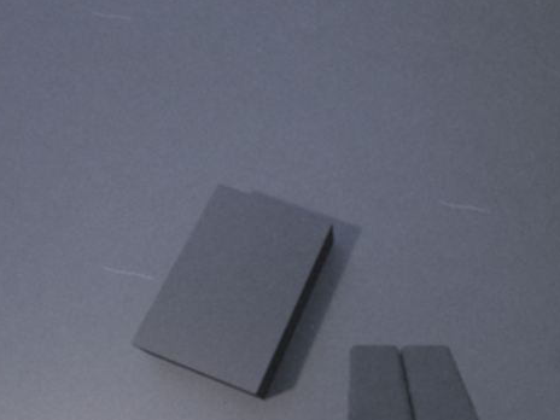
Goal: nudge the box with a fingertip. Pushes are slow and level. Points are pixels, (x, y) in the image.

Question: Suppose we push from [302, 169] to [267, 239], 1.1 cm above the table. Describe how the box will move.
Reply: It slides along with almost no turn.
